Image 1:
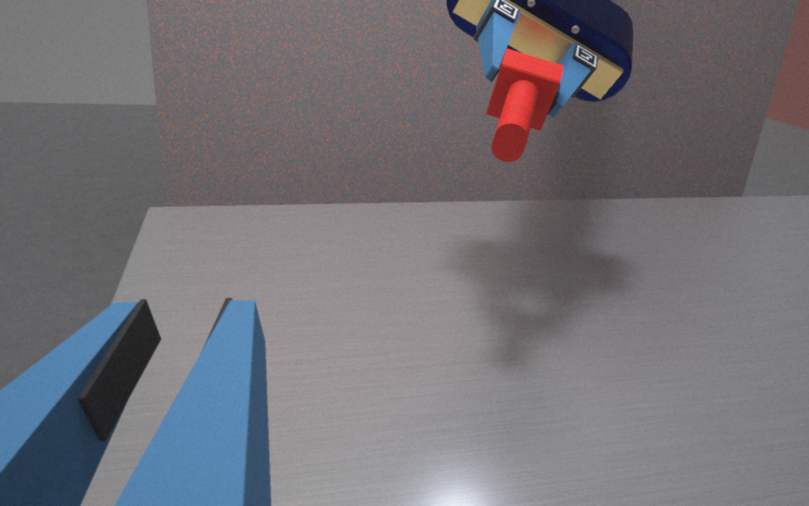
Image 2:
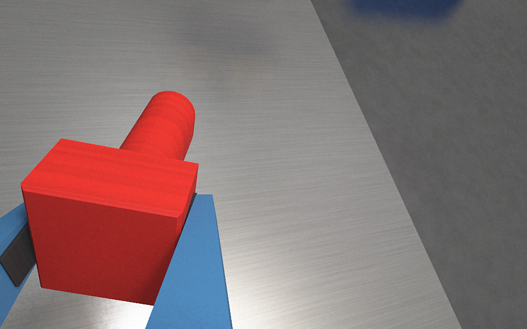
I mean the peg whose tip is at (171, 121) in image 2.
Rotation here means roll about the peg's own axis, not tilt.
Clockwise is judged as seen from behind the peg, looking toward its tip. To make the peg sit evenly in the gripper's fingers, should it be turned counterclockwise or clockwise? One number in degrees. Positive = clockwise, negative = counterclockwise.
-14
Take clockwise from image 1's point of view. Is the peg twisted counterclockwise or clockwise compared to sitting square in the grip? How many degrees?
Counterclockwise, 14 degrees
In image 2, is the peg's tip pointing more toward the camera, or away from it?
Away
